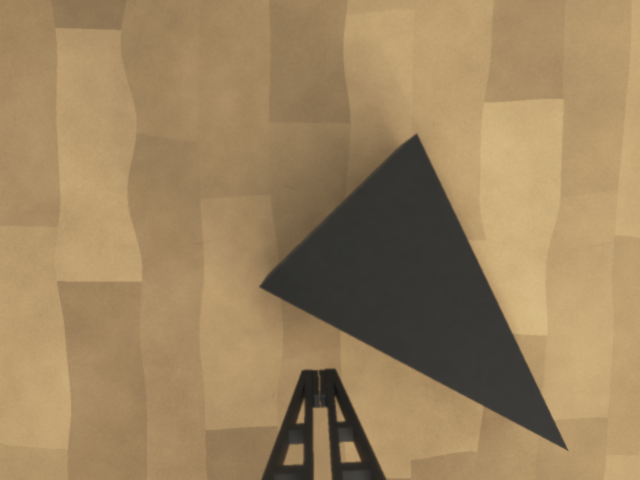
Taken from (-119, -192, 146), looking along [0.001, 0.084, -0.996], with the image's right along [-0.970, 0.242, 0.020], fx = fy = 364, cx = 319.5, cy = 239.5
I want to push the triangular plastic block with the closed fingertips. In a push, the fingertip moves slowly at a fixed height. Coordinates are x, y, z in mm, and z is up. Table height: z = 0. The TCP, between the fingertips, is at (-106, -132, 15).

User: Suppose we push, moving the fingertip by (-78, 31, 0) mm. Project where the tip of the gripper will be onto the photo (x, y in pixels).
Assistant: (537, 401)

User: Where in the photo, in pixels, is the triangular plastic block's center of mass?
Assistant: (408, 287)

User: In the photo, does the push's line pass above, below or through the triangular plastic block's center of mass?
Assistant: Below it

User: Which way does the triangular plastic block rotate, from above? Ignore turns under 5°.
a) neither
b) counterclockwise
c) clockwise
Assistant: b
